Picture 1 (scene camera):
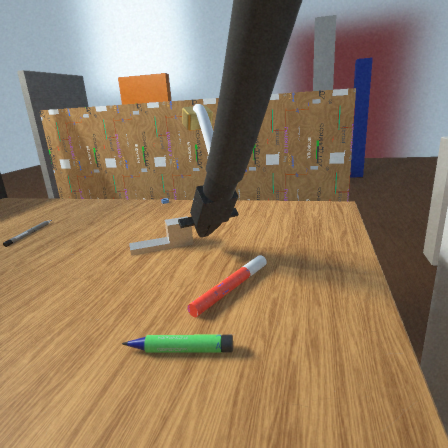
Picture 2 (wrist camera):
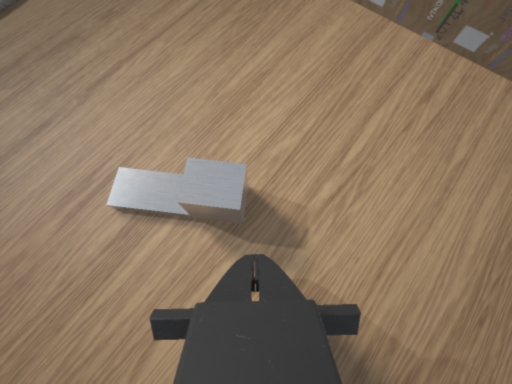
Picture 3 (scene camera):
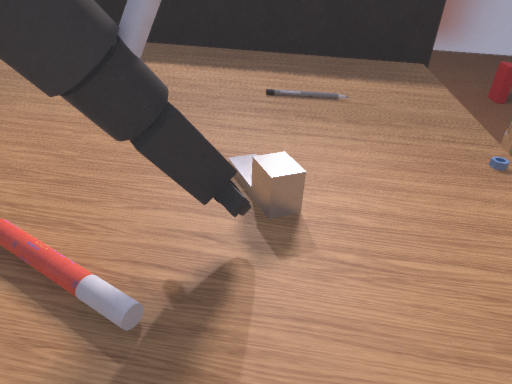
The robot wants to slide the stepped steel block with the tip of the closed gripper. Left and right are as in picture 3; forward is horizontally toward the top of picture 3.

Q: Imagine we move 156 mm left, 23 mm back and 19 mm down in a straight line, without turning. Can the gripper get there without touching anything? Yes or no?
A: No
